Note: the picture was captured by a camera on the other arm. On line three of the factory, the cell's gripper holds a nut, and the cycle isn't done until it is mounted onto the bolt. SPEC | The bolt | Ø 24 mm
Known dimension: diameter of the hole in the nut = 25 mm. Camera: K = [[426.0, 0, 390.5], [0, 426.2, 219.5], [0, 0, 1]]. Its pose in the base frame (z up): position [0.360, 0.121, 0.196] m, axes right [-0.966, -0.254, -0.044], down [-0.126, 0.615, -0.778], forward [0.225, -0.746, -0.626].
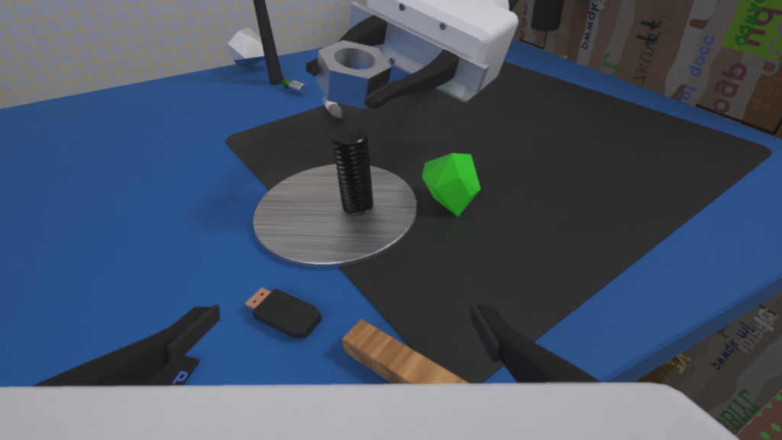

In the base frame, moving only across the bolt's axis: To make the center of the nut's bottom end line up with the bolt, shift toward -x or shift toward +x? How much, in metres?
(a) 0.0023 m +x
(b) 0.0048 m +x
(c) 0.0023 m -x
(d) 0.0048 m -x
a
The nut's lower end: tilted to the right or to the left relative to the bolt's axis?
left
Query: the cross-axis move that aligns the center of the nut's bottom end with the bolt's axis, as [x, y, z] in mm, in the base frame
[2.3, 6.6, 0.0]
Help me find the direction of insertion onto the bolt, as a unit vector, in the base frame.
[0.00, 0.00, -1.00]
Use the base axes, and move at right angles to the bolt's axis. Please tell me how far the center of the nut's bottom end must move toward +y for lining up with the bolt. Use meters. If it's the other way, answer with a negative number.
0.0066
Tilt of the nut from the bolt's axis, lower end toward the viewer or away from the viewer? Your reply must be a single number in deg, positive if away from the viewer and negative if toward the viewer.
11
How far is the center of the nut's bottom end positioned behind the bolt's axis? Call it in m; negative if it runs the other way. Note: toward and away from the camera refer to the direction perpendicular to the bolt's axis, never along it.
0.0053
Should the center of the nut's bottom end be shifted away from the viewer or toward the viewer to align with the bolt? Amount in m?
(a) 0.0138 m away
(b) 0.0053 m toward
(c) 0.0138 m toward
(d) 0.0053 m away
b
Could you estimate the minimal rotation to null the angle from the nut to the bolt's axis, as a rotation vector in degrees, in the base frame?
[6, 14, 0]
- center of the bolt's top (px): [349, 134]
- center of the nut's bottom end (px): [351, 88]
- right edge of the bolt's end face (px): [365, 133]
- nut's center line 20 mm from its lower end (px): [355, 59]
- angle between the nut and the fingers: 90°
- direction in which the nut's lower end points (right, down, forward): [-0.17, 0.66, 0.73]
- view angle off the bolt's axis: 63°
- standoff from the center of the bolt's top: 0.0288 m
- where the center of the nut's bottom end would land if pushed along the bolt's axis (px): [356, 130]
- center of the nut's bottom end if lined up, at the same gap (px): [344, 92]
